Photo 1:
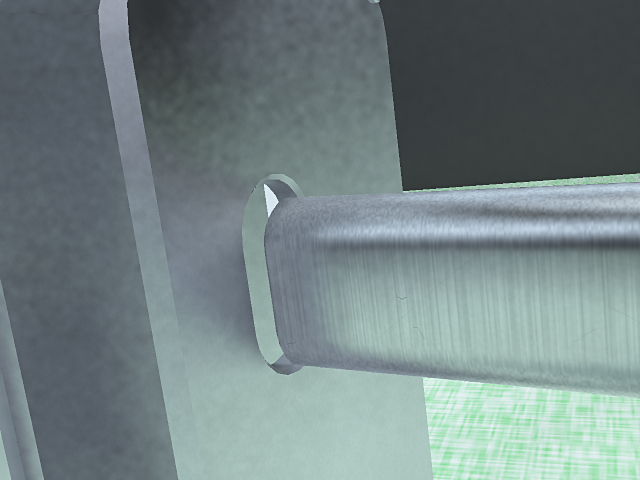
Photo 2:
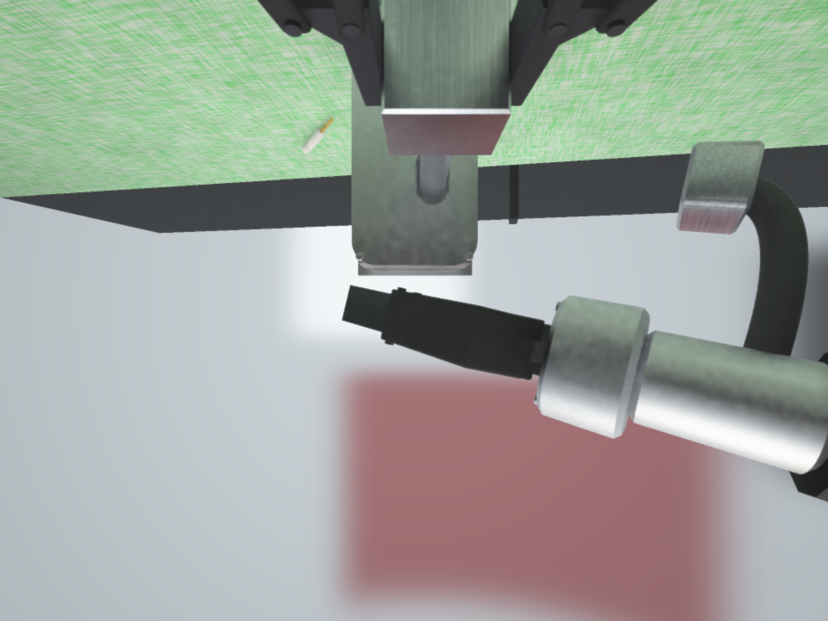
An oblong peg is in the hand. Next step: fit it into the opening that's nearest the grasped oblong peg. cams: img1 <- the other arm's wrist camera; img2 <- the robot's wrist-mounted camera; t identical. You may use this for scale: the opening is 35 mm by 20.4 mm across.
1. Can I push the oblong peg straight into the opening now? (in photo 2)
Yes. It's lined up and straight, so slide it straight in.
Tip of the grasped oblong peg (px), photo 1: (291, 281)
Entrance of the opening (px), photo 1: (285, 274)
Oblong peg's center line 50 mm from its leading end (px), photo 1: (576, 289)
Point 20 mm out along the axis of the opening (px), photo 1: (384, 277)
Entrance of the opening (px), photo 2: (432, 176)
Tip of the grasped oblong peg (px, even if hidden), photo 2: (432, 173)
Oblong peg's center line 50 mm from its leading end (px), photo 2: (436, 141)
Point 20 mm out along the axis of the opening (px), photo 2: (433, 165)
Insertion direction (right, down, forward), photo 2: [0.00, 0.00, 1.00]
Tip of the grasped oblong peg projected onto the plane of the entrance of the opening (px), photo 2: (432, 174)
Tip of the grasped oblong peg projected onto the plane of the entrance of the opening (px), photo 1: (286, 281)
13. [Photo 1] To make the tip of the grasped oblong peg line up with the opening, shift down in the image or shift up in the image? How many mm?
Up, 1 mm
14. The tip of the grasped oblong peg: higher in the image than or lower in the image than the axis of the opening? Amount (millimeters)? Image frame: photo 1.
Lower, 1 mm
